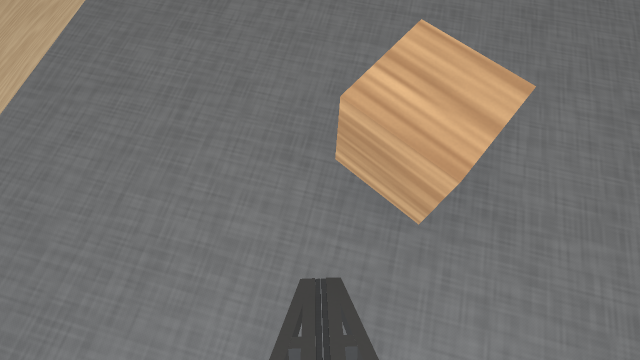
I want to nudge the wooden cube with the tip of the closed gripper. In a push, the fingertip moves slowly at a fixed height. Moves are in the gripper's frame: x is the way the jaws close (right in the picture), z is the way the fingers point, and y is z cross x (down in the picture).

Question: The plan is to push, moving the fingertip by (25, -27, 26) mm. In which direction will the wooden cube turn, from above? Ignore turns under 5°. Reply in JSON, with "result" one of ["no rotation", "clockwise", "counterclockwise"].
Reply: {"result": "no rotation"}
